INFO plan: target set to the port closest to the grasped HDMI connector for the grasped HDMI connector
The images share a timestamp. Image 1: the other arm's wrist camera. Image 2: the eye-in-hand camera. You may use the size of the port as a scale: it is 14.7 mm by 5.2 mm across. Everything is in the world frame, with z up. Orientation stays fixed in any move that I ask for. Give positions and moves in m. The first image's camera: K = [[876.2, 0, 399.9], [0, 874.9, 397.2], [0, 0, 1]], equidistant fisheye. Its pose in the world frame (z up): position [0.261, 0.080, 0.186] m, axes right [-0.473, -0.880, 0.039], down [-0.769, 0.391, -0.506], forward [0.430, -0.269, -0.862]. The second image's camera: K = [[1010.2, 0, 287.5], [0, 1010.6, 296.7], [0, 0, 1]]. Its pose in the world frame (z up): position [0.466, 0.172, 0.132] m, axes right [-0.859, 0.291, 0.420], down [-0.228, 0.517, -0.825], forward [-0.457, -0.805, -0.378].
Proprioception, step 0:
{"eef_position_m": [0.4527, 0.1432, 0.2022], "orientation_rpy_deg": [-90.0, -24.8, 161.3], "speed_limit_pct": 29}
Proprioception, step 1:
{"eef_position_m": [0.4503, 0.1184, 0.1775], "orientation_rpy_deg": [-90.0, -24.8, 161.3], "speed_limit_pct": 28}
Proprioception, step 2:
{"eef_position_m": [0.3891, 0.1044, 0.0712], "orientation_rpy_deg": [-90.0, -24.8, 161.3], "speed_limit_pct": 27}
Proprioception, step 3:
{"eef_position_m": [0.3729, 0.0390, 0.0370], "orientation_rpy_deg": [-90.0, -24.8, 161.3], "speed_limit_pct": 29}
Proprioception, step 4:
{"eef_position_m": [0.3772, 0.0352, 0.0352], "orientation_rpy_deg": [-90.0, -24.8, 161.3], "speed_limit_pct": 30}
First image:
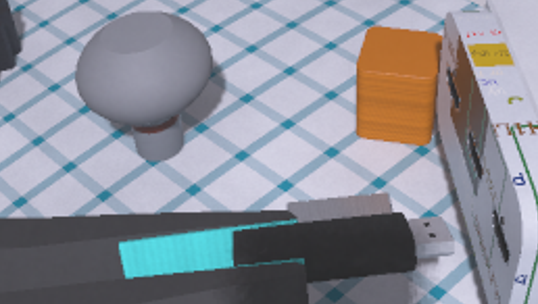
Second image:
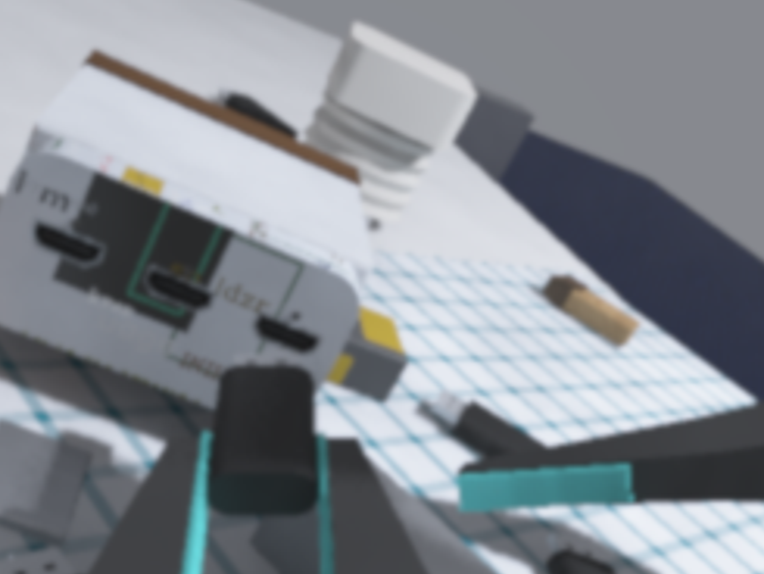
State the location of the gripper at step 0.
[0.4527, 0.1432, 0.2022]
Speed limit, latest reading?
30%
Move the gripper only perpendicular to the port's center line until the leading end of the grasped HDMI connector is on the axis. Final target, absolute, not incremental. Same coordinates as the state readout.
[0.3741, 0.0363, 0.0376]
